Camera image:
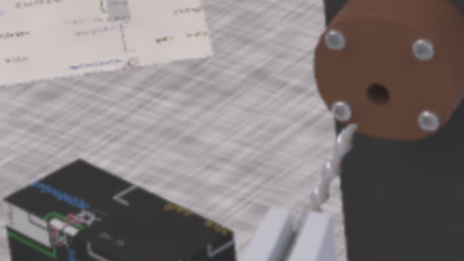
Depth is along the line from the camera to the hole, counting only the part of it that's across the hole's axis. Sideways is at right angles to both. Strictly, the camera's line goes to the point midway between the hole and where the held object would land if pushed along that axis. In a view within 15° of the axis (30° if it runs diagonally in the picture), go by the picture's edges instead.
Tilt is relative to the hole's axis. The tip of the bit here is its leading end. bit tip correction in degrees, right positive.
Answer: 7

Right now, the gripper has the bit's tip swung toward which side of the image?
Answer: Left

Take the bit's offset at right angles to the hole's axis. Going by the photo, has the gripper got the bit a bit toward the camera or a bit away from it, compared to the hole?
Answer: A bit toward the camera, 4.1 mm.

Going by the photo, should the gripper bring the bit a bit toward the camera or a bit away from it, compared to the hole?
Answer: A bit away from the camera, 4.1 mm.

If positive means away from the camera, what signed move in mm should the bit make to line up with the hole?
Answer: +4.1 mm
